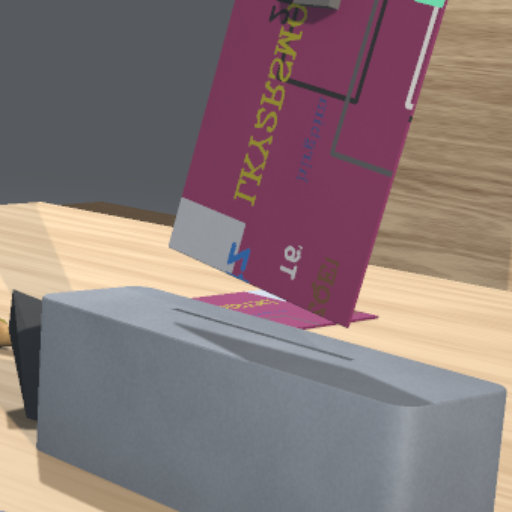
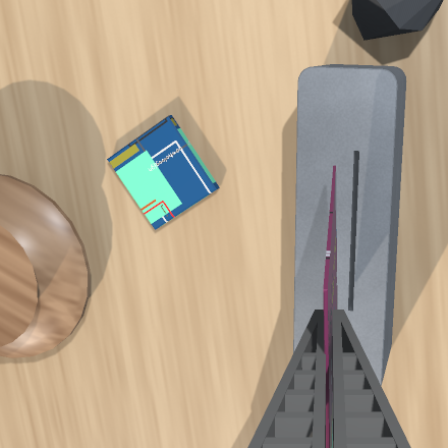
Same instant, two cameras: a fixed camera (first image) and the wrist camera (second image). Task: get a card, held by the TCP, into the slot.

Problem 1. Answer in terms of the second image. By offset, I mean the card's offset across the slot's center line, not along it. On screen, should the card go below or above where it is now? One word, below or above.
above

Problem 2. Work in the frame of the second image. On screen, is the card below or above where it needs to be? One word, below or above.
below

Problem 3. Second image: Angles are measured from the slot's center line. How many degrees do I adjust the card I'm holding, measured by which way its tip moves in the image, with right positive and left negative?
9°

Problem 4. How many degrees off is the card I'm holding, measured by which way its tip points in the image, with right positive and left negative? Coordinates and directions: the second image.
-9°

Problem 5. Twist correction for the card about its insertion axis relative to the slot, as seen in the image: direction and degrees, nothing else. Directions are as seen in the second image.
clockwise 2°

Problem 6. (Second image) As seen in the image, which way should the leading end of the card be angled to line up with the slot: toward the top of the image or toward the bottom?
bottom

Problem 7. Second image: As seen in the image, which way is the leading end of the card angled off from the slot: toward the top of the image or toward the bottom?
top

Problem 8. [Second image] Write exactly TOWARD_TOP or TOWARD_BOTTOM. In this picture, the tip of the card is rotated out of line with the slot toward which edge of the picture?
TOWARD_TOP

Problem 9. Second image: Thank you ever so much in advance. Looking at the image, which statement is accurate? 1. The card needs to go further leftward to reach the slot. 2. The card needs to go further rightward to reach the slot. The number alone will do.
2

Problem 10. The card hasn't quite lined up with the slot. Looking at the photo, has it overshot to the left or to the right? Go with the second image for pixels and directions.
It has overshot to the left.
